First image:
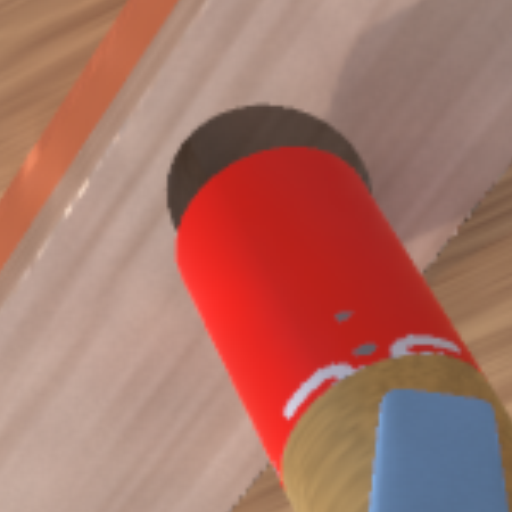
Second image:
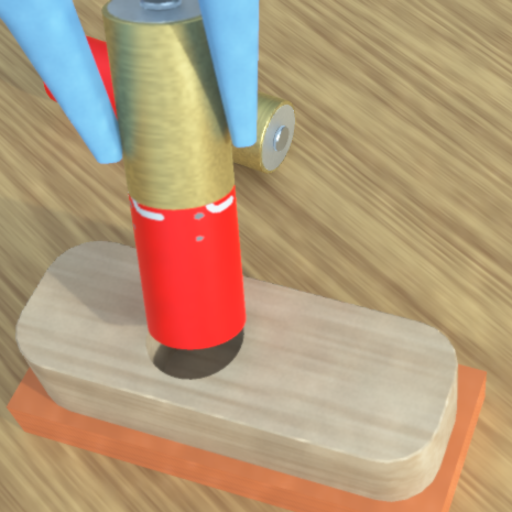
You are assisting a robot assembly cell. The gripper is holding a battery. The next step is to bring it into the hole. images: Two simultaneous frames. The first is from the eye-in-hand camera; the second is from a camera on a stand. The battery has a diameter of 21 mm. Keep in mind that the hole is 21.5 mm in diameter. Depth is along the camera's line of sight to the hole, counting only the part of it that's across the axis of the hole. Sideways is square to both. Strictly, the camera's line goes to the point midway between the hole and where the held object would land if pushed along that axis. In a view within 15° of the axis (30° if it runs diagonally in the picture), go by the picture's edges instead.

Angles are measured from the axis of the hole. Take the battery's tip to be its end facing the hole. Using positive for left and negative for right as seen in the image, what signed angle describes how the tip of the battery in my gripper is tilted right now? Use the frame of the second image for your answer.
11°
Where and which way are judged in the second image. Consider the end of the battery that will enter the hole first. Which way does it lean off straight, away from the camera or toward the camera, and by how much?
Toward the camera, 22°
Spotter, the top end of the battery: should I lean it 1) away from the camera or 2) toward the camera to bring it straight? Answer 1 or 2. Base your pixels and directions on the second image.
2
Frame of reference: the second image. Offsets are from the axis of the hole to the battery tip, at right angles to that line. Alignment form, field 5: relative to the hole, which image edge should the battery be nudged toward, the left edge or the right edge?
Left edge
